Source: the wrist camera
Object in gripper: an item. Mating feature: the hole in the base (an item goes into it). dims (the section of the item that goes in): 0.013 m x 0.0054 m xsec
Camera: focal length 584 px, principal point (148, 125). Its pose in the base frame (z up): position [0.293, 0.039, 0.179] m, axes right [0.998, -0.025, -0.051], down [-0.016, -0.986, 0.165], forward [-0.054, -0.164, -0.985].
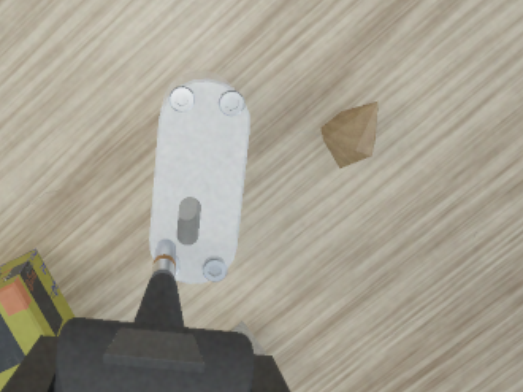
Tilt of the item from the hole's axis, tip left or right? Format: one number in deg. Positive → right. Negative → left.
0

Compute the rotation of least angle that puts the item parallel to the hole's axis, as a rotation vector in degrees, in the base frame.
[4, 0, 0]

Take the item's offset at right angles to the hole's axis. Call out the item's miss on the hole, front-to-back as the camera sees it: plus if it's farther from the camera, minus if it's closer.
+9.6 mm

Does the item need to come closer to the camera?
Yes.

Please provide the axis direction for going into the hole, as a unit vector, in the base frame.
[0.00, 0.00, -1.00]

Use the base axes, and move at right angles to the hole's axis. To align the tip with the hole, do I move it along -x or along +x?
+x

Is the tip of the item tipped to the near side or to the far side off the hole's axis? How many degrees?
far side, 4 degrees

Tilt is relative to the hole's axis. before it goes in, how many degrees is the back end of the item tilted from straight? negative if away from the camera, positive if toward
+4°
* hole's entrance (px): (188, 221)
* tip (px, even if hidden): (164, 262)
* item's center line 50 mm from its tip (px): (156, 355)
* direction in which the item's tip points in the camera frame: [0.06, -0.09, 0.99]
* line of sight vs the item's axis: 18 degrees
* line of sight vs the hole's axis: 19 degrees
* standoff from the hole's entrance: 5.0 mm
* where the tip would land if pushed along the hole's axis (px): (165, 255)
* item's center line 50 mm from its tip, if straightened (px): (158, 375)
